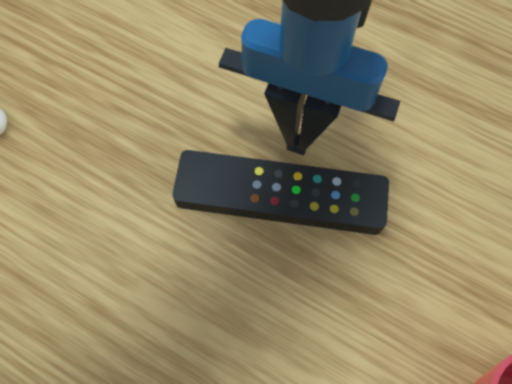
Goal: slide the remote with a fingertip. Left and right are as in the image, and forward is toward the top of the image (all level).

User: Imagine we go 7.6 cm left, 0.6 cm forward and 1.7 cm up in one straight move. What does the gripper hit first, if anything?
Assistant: Nothing
